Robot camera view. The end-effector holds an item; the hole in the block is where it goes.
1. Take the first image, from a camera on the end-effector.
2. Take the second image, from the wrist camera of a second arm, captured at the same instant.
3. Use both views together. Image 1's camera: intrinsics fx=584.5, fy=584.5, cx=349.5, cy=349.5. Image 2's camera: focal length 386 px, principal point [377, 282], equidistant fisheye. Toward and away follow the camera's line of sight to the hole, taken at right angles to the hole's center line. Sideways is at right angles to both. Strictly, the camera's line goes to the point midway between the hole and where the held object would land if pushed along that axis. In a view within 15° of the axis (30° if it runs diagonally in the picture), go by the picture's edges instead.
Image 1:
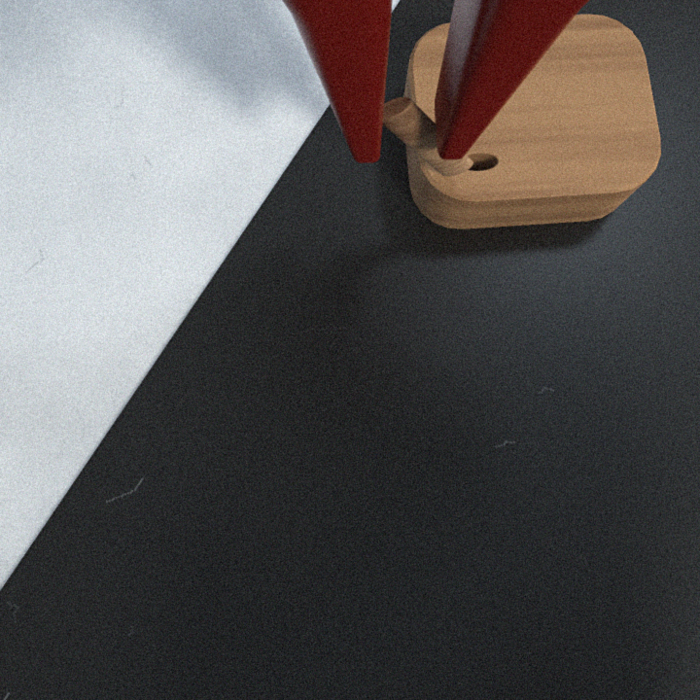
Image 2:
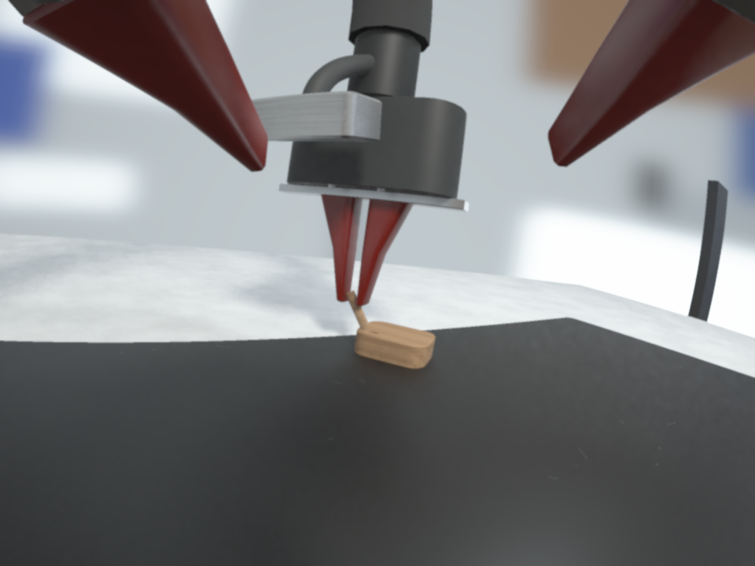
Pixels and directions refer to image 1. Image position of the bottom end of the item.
[456, 167]
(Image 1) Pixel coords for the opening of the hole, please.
[478, 161]
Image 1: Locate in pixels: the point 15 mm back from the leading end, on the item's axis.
[422, 136]
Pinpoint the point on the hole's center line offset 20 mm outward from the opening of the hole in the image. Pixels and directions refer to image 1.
[504, 103]
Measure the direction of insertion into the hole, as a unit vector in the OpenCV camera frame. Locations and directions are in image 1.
[-0.01, 0.18, 0.98]
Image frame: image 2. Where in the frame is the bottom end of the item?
[365, 326]
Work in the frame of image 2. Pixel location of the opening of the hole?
[373, 332]
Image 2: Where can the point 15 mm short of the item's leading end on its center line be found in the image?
[356, 306]
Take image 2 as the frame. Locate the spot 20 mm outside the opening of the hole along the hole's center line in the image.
[377, 303]
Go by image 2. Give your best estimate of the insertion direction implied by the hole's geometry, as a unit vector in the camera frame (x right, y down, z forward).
[-0.14, 0.98, 0.16]
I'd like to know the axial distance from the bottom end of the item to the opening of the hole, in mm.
3.1 mm
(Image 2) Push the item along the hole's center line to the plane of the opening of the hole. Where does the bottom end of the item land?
[364, 331]
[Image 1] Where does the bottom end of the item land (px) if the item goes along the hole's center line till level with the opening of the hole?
[453, 175]
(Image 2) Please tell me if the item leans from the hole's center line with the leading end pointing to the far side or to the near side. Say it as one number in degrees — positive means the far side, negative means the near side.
-13.6
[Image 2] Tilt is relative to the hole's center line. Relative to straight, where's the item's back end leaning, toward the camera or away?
It's leaning away from the camera.
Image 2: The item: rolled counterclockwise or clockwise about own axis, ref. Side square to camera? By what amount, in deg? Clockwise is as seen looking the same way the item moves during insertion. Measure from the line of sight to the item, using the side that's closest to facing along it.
Hard to tell from this view: probably between 39.0° clockwise and 6.0° counterclockwise. A closer look or another angle would help.
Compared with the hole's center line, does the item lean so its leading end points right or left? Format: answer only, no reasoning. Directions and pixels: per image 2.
right
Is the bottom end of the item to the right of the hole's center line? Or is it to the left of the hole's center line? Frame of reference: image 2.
left
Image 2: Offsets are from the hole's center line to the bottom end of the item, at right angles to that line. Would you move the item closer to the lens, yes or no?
No
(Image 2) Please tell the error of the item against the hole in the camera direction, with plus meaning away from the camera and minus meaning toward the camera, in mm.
-0.8 mm
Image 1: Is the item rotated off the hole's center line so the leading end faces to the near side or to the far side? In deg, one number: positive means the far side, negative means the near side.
16.6
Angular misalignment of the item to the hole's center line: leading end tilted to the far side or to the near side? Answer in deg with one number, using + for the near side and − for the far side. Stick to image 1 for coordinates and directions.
-16.6
